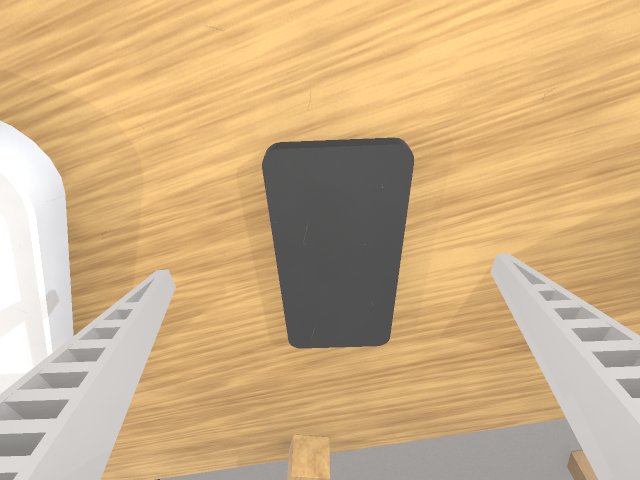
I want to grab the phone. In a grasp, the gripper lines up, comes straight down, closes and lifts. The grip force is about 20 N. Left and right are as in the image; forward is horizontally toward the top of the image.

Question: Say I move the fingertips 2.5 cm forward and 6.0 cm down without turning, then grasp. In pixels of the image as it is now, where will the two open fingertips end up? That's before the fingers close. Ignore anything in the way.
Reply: (207, 134) and (450, 120)

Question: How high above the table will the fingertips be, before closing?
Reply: 0.5 cm

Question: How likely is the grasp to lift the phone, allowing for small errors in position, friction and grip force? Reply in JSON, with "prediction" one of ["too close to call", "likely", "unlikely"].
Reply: {"prediction": "unlikely"}
